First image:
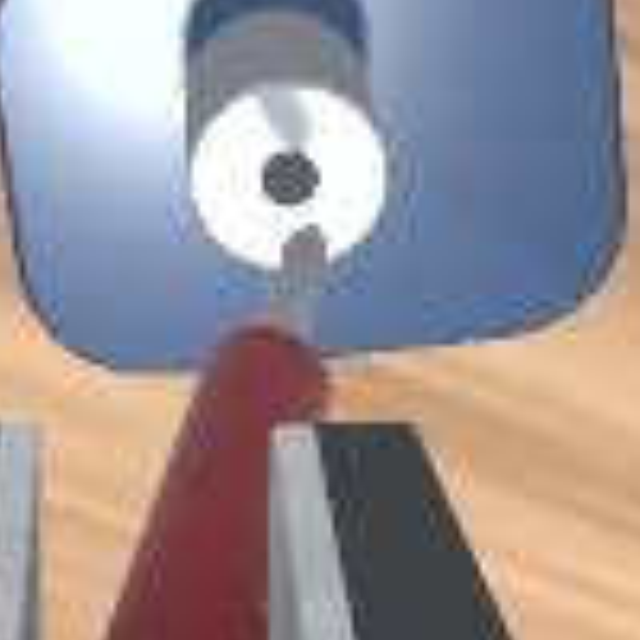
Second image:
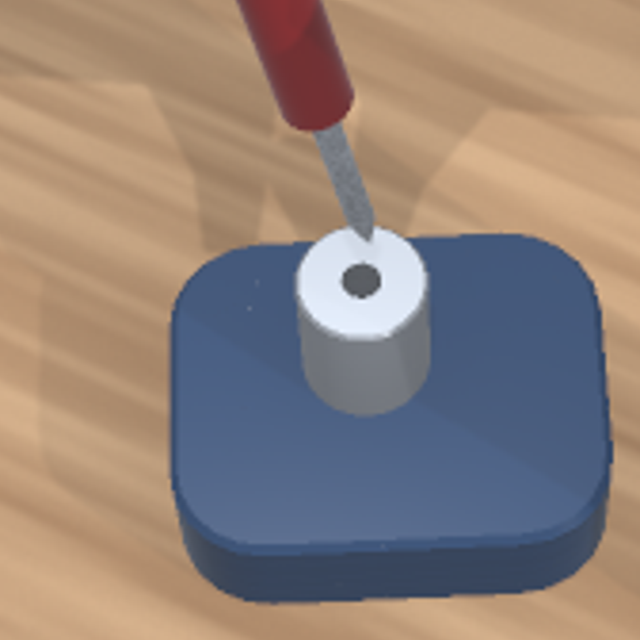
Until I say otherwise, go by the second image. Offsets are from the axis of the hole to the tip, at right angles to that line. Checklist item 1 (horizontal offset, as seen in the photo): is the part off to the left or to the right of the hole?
Right

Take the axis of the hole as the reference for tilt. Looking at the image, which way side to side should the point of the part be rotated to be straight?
Left

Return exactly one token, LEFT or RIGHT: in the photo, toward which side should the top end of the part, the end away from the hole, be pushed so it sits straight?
RIGHT

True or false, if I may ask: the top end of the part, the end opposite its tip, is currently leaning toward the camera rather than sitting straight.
False

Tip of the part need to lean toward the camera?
No
